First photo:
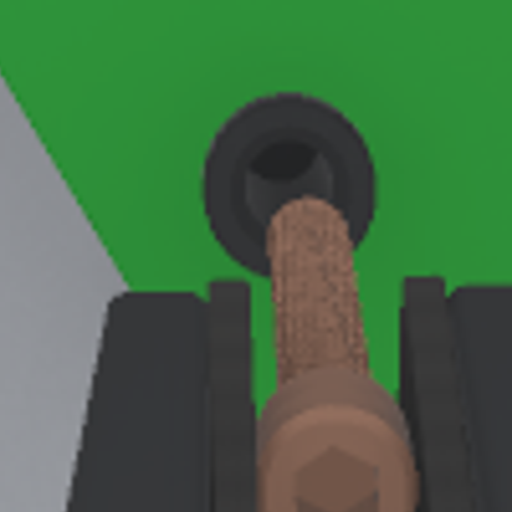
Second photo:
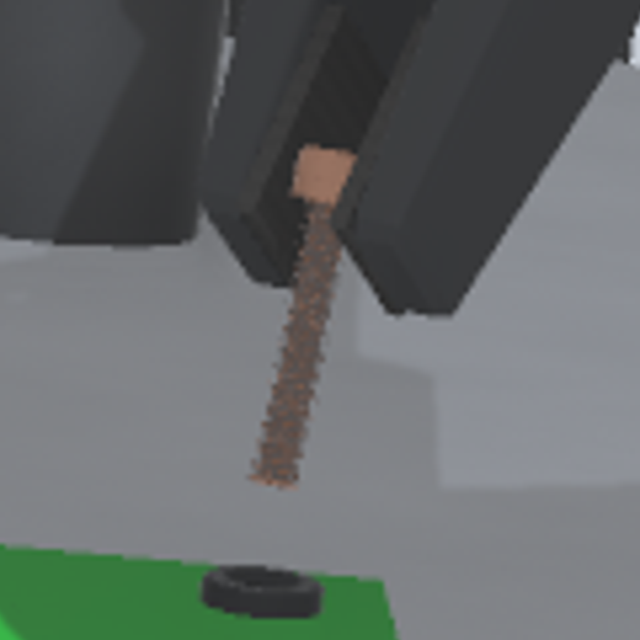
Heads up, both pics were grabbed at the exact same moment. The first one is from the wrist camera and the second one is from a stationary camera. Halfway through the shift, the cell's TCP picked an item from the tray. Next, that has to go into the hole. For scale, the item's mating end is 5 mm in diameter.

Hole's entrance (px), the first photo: (290, 190)
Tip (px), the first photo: (308, 236)
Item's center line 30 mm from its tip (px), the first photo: (335, 481)
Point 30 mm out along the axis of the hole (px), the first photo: (313, 304)
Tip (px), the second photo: (273, 484)
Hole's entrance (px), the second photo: (263, 578)
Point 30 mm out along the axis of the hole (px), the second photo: (301, 256)
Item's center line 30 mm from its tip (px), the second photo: (339, 165)
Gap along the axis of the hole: 9 mm
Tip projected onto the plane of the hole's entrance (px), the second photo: (262, 575)
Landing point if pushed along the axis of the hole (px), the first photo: (302, 208)
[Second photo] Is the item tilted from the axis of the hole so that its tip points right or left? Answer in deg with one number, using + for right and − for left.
-5
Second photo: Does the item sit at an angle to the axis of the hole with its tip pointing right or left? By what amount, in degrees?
Left, 5°
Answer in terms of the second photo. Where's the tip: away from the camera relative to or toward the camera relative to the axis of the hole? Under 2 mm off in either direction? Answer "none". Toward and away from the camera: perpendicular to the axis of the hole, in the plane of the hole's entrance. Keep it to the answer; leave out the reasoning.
none
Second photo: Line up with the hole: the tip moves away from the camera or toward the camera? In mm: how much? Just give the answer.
Toward, 1 mm
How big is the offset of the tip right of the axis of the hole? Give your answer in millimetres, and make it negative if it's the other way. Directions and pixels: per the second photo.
0
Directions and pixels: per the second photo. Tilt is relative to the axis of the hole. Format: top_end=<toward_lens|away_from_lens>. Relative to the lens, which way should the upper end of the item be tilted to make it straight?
top_end=toward_lens
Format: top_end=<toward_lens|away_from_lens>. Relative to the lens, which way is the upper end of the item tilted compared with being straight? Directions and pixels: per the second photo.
top_end=away_from_lens
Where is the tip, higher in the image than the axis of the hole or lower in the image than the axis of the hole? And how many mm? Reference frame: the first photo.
Lower, 1 mm
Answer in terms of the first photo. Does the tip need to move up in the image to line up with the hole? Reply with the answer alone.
Yes
